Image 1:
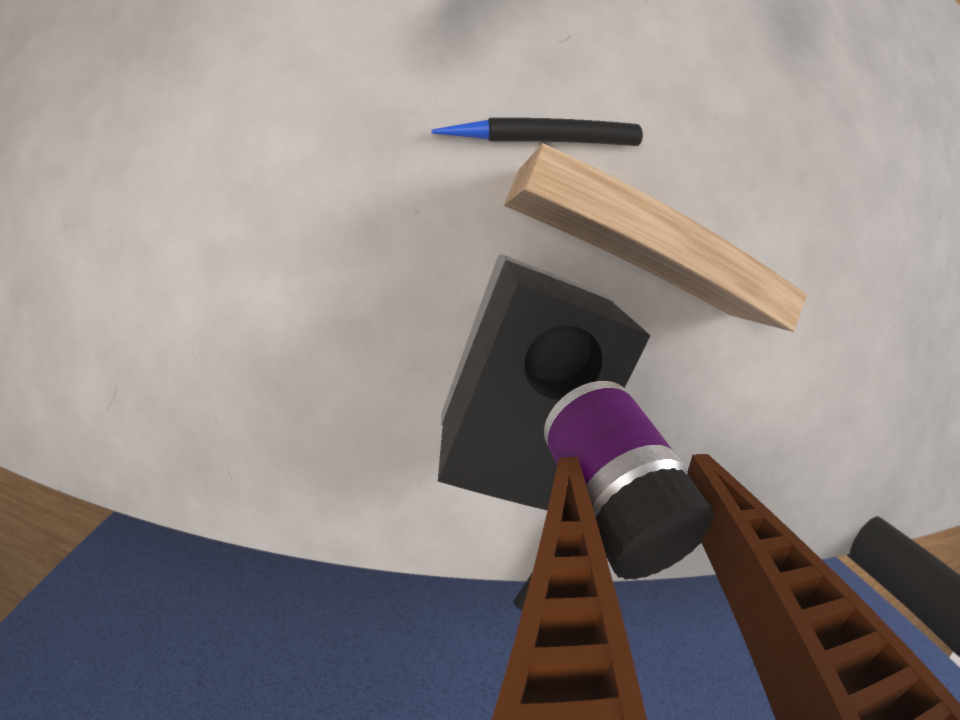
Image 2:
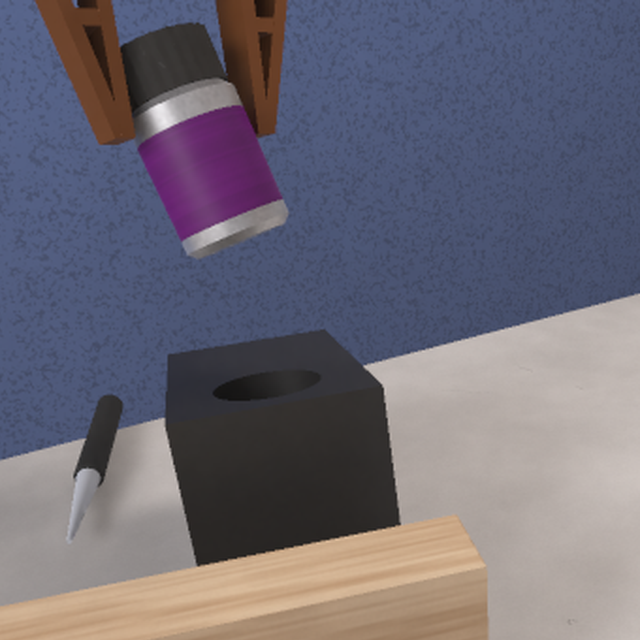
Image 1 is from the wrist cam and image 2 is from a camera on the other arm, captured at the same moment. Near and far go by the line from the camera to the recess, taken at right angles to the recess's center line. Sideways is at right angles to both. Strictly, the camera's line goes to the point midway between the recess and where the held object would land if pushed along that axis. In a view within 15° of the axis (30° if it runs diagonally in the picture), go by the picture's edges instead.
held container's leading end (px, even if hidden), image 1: (586, 416)
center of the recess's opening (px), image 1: (564, 363)
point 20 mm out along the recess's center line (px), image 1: (575, 387)
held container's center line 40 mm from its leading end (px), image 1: (651, 520)
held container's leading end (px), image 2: (242, 241)
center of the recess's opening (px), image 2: (267, 384)
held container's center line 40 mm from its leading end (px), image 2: (169, 81)
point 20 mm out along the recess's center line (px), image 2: (254, 310)
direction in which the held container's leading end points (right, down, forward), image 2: [0.37, 0.88, 0.29]
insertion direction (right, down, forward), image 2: [0.11, 0.93, 0.34]
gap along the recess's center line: 37 mm
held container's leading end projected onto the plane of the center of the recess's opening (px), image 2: (267, 383)
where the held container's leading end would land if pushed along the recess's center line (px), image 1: (562, 367)
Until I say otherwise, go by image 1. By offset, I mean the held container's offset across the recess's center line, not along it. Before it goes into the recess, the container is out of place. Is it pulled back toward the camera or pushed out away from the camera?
Pushed out
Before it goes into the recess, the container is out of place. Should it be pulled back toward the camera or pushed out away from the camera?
Pulled back
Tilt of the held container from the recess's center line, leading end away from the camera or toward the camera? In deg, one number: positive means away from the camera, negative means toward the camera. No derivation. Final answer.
-15.0
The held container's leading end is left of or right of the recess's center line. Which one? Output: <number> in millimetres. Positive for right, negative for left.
-1
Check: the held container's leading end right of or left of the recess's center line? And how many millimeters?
left, 1 mm
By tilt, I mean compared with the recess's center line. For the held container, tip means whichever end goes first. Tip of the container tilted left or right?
Left
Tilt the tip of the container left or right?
Right
